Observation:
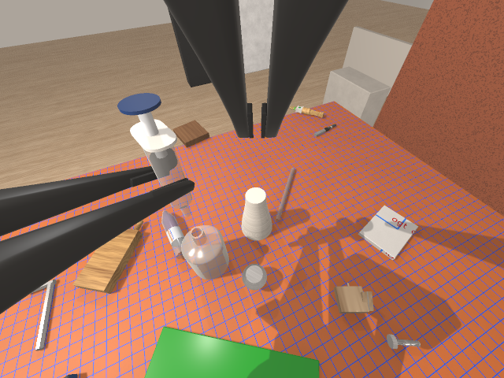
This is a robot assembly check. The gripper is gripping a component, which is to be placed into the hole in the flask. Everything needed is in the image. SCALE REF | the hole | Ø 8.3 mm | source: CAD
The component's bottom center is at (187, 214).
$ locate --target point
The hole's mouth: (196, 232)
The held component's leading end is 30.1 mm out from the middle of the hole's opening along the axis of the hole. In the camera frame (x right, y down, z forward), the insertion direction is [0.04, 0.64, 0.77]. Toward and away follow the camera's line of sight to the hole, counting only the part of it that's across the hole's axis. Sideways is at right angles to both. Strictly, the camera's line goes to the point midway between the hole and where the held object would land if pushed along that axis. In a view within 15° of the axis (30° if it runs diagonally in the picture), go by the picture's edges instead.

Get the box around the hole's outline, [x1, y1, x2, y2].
[191, 227, 201, 236]
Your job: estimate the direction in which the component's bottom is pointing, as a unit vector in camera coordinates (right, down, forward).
[0.01, 0.67, 0.74]
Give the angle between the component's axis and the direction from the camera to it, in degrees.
39°
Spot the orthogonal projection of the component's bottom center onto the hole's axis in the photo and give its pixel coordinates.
(186, 212)
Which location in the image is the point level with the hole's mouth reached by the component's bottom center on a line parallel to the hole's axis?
(197, 234)
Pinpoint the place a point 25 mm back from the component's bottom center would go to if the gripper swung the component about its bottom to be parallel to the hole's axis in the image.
(176, 192)
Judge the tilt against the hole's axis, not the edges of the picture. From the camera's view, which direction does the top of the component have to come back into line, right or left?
Left
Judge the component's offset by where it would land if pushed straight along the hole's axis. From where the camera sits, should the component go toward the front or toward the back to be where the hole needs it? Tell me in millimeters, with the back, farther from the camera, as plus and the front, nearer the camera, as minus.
+2 mm
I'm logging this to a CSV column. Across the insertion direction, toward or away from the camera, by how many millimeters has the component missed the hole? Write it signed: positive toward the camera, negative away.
2
